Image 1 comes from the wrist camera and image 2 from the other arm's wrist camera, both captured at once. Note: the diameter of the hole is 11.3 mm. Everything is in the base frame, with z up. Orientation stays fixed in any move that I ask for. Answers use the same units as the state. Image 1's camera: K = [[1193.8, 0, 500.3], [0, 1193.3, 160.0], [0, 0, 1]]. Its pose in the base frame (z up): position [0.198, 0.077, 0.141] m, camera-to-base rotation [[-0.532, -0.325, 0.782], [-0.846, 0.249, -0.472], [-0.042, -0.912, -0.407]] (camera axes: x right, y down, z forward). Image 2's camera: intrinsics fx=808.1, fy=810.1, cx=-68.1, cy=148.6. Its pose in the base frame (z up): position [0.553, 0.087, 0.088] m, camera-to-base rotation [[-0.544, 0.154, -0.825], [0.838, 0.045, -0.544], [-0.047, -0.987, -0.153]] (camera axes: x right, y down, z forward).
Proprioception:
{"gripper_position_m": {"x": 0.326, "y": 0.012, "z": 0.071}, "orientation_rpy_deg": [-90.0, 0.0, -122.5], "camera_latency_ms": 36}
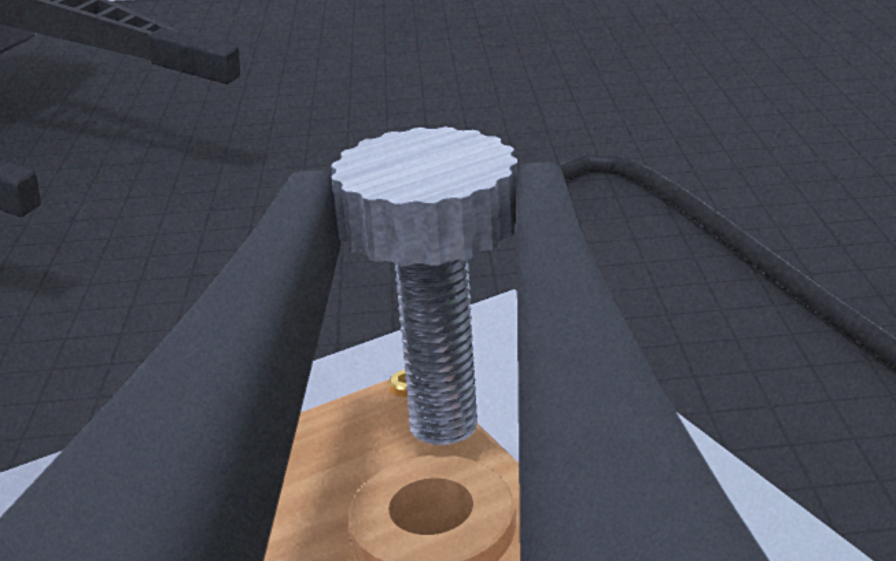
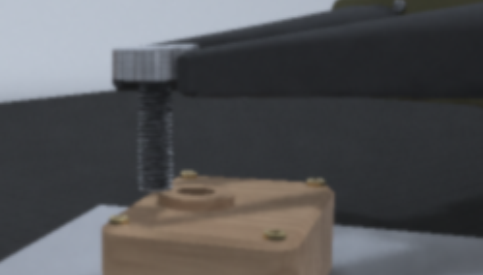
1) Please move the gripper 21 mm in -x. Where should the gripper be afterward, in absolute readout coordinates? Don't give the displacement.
{"x": 0.305, "y": 0.012, "z": 0.071}
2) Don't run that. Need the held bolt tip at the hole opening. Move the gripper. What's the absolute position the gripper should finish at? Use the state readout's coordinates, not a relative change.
{"x": 0.315, "y": 0.021, "z": 0.069}
